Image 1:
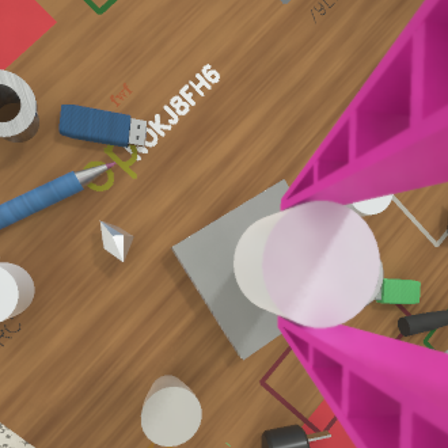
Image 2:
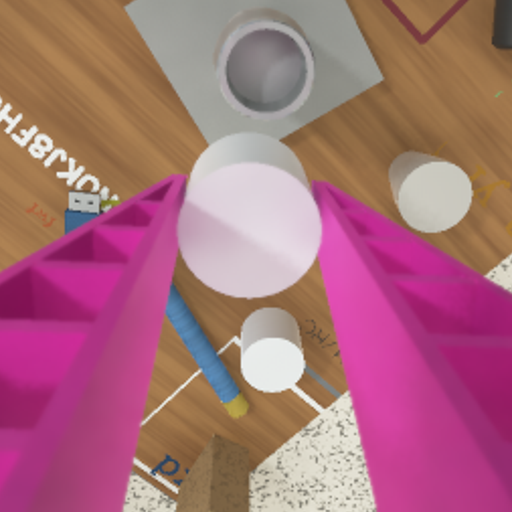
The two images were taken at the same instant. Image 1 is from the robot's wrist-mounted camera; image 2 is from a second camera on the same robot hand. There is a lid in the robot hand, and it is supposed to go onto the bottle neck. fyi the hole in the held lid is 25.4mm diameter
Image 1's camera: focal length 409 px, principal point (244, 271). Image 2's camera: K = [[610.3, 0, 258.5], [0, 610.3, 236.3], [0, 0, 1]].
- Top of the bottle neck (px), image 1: (352, 274)
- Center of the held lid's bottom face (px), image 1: (280, 263)
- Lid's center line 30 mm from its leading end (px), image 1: (322, 264)
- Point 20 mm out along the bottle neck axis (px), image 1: (386, 277)
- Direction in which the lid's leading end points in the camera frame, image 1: [-0.24, -0.03, 0.97]
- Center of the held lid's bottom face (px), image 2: (248, 190)
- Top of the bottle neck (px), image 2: (266, 71)
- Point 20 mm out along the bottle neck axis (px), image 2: (269, 81)
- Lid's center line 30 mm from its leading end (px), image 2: (249, 232)
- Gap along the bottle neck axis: 8 mm
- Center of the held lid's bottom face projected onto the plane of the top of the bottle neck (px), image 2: (247, 182)
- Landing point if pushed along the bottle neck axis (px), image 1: (272, 263)

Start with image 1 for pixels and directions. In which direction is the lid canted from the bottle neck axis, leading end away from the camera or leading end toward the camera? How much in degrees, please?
0.0 degrees

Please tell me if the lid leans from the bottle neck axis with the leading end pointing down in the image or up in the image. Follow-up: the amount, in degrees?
Up, 0.1 degrees

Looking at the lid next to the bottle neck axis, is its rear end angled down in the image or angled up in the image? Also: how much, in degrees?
Down, 0.1 degrees

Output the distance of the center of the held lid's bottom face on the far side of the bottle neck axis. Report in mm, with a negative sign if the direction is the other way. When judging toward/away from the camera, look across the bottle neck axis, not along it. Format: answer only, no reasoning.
-28

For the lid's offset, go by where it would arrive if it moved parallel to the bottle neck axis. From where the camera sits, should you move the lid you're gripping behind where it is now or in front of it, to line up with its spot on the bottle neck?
Behind

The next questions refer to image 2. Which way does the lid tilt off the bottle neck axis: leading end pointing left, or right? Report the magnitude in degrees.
Left, 0.1 degrees
